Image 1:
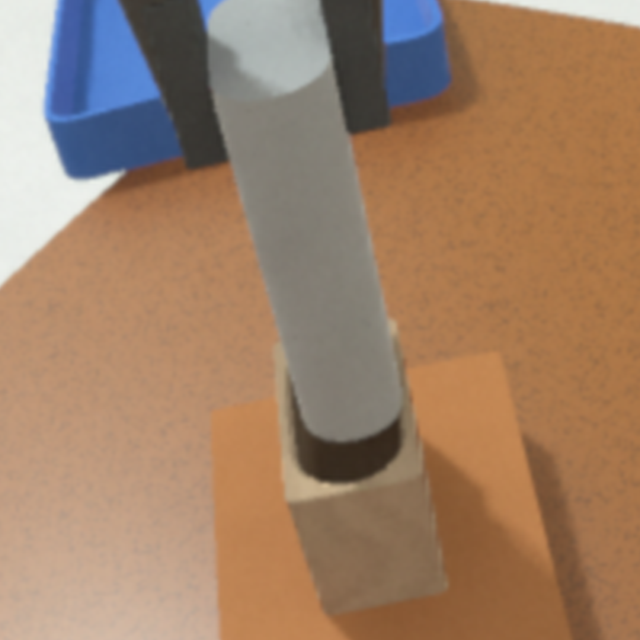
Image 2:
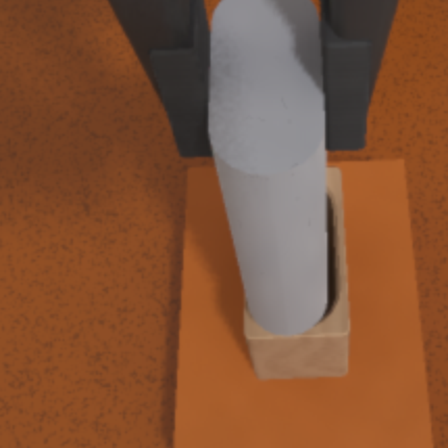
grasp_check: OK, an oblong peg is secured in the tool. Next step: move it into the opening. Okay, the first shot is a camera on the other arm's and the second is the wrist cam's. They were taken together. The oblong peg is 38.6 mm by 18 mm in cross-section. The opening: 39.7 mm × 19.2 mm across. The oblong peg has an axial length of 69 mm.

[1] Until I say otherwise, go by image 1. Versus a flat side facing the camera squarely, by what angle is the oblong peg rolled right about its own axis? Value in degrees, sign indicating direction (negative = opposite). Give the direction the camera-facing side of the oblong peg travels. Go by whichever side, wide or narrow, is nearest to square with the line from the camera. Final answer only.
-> -4
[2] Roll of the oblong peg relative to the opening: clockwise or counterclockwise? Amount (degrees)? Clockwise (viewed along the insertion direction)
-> 0 degrees
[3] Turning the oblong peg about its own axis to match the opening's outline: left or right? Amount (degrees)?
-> 0 degrees
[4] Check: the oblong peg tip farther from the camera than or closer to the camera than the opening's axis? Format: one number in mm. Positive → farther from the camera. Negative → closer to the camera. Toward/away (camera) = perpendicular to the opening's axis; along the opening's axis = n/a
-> 4
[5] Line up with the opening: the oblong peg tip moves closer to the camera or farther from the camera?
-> closer
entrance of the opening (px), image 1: [343, 404]
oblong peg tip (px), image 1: [346, 367]
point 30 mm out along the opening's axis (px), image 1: [310, 275]
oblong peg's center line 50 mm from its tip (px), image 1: [290, 139]
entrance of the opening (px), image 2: [295, 247]
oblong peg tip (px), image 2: [286, 256]
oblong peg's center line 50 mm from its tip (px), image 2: [273, 137]
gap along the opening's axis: 5 mm
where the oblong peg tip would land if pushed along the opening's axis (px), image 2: [287, 264]
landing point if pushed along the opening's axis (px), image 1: [351, 386]
